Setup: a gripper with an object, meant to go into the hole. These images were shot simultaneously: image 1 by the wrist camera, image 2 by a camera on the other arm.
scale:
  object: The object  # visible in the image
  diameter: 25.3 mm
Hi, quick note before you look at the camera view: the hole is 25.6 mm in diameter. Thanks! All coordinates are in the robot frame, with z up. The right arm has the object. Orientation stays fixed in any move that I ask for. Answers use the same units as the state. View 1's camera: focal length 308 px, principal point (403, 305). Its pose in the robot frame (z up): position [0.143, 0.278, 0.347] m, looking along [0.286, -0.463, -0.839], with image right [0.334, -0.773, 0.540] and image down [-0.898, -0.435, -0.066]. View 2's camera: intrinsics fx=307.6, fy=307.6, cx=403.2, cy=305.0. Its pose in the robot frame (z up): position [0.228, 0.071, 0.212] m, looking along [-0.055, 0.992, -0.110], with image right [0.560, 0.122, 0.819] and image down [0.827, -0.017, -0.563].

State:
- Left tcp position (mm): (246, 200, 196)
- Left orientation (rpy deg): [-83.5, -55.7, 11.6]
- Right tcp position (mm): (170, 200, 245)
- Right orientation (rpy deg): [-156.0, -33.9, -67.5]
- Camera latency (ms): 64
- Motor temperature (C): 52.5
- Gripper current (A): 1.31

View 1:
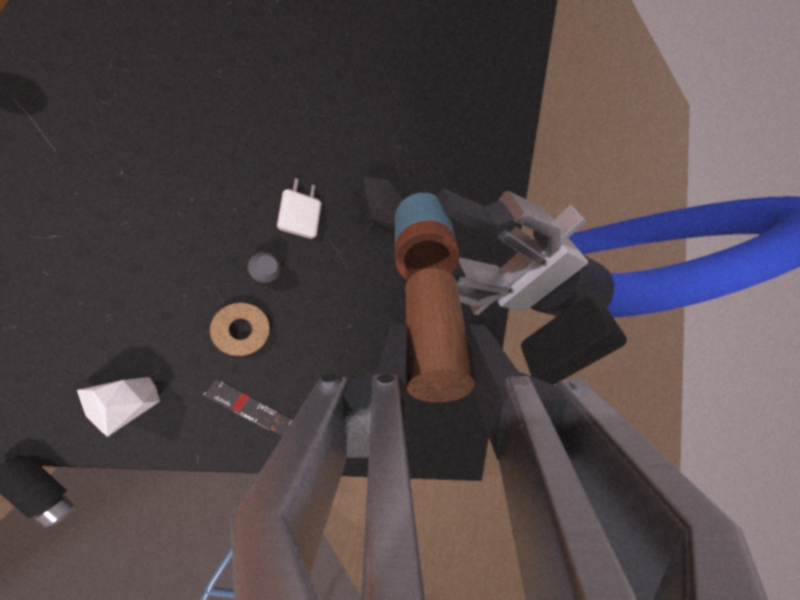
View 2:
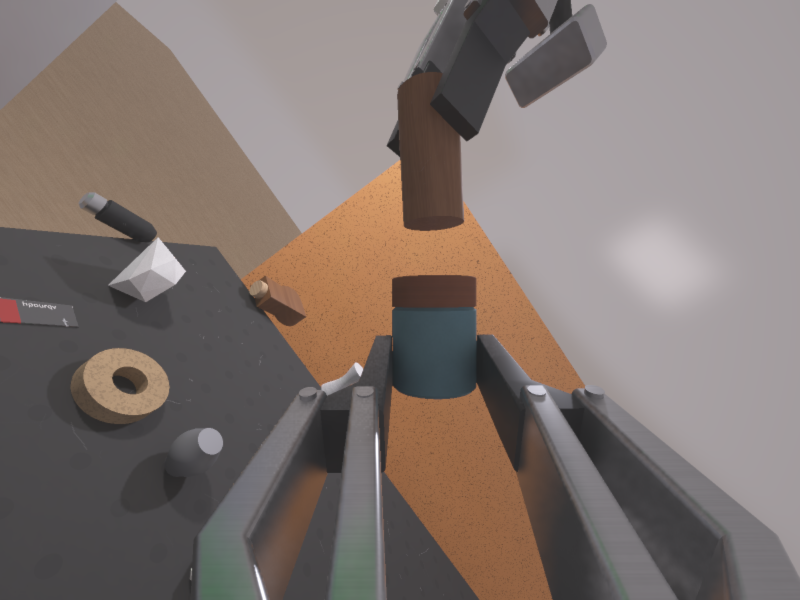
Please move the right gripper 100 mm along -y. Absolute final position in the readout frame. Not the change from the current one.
(170, 100, 245)
